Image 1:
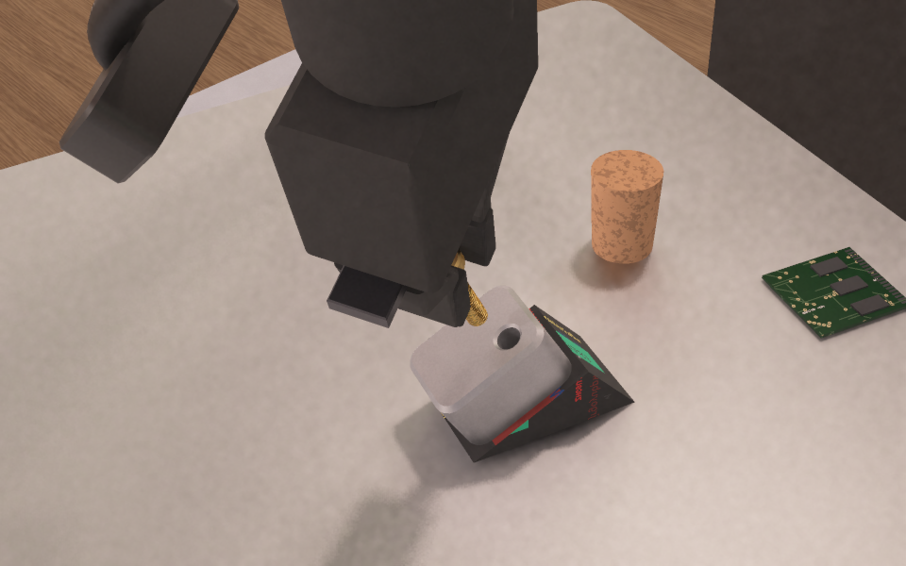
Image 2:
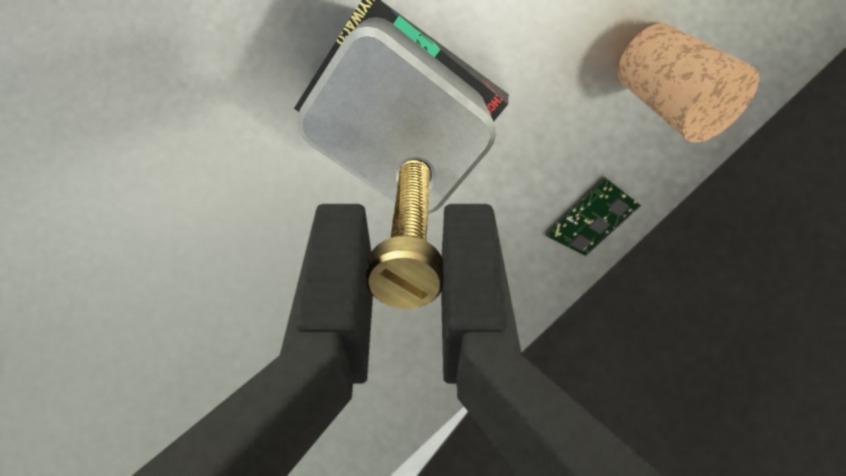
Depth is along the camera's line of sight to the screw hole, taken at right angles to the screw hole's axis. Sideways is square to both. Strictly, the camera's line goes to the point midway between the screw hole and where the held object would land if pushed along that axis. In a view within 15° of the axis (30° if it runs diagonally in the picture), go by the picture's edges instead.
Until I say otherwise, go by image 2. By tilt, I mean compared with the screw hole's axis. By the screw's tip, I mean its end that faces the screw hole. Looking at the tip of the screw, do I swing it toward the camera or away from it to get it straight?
Away

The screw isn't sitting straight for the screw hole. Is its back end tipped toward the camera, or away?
Away

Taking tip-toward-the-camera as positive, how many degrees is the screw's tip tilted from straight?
9 degrees

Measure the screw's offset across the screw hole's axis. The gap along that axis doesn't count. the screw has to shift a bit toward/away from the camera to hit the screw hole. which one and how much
away, 6.0 mm

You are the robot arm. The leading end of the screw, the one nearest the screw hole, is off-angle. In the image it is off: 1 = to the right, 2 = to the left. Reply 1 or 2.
1
